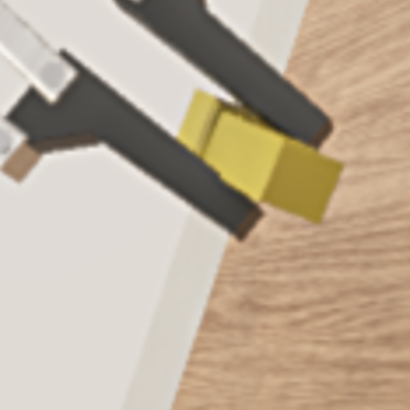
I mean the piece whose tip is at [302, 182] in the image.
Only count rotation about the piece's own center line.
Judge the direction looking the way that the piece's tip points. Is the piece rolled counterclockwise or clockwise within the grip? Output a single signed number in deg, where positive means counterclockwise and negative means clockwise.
-18
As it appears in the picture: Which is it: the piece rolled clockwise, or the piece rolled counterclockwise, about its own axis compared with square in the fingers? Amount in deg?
Counterclockwise, 18°
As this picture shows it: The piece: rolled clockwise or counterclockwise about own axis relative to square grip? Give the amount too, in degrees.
Counterclockwise, 18°
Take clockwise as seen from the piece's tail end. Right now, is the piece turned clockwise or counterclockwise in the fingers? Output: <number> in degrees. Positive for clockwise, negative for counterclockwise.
18
